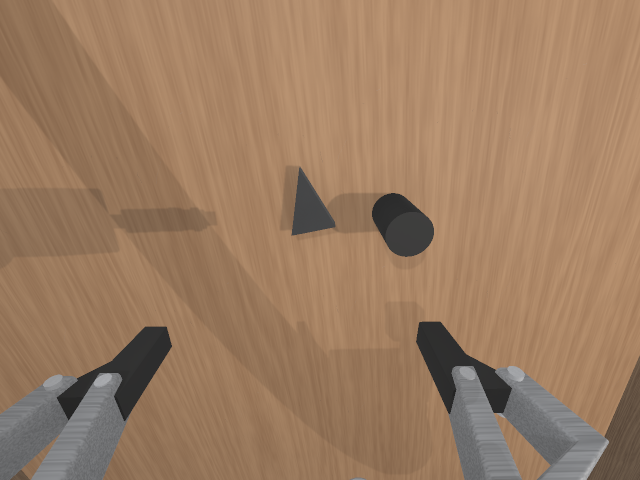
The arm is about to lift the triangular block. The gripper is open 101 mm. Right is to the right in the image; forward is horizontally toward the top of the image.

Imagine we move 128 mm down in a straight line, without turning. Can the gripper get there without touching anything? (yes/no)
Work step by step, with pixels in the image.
Path of the gripper's tip: [294, 334] to [304, 225]
Height above the table: 159 mm to 31 mm
After 111 mm, a finger hits the plastic cylinder at [385, 234].
Answer: no
